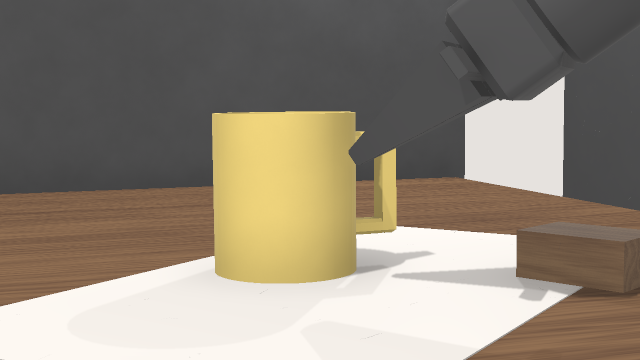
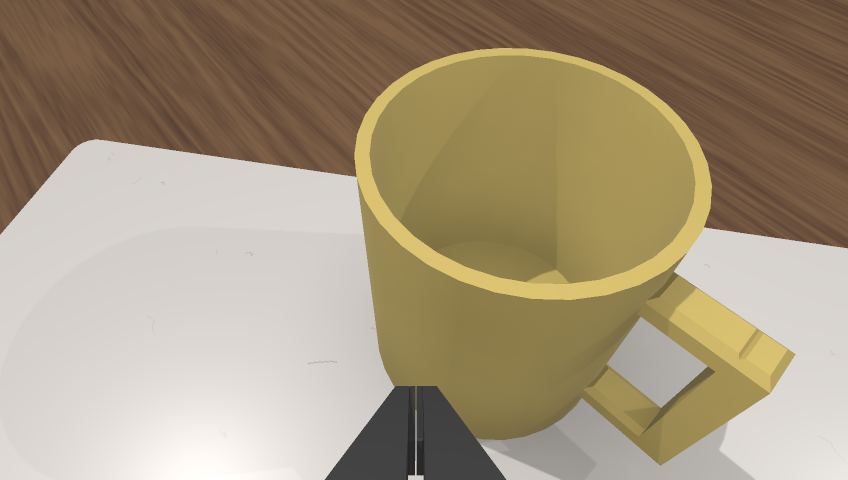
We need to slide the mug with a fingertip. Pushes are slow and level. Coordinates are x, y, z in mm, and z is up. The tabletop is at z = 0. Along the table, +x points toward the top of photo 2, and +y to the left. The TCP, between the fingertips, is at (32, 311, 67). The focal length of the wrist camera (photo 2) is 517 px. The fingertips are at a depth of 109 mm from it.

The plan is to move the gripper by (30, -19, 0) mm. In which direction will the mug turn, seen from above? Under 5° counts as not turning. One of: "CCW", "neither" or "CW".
neither

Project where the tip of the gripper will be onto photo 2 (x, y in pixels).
(493, 282)

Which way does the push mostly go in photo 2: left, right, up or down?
up

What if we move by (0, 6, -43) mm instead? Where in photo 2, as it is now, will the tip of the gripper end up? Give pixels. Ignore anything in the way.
(395, 456)
